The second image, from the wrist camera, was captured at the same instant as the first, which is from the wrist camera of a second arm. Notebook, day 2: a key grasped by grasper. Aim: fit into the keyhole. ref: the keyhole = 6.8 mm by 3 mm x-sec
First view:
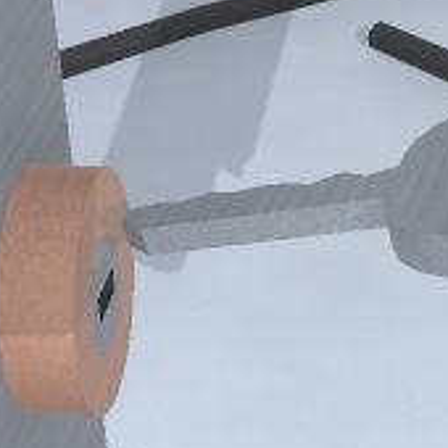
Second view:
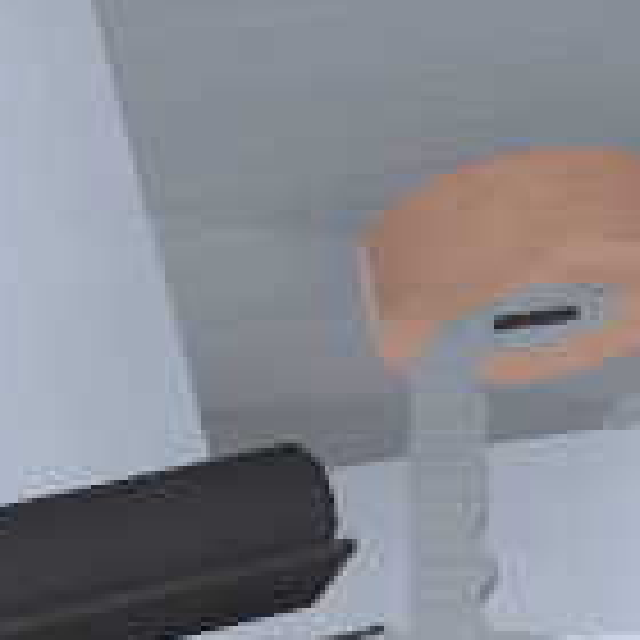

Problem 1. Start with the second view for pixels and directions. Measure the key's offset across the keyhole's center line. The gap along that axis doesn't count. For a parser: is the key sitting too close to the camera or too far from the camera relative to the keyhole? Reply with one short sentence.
It is too close to the camera.
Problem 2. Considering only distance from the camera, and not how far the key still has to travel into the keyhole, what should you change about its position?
Move it farther from the camera
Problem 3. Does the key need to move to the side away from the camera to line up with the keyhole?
Yes
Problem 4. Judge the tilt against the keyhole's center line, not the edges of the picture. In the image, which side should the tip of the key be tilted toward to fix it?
Left
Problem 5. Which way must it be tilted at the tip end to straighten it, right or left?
left
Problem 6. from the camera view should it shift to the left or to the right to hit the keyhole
to the right
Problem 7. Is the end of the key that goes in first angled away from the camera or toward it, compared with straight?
away
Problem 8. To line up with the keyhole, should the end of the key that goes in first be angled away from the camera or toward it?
toward
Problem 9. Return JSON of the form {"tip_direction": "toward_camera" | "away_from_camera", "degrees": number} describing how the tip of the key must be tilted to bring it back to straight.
{"tip_direction": "toward_camera", "degrees": 17}
